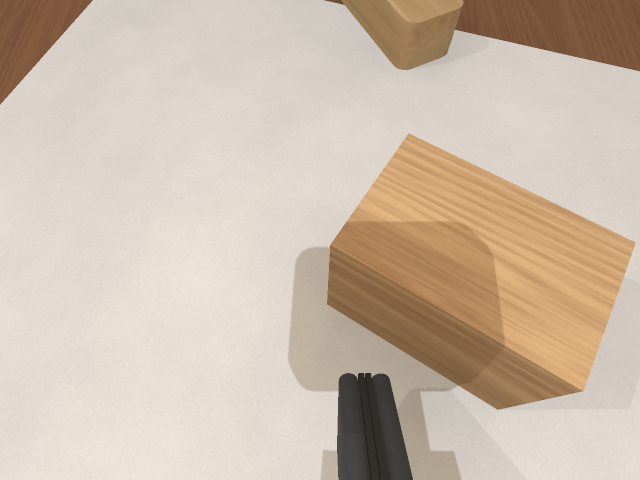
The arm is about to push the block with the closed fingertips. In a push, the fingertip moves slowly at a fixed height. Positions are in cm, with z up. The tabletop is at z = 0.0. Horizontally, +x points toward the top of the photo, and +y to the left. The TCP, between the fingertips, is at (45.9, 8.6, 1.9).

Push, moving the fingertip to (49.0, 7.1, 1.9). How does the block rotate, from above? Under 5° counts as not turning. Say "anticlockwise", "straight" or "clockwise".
clockwise

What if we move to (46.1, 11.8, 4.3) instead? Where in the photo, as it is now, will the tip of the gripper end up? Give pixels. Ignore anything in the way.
(201, 390)
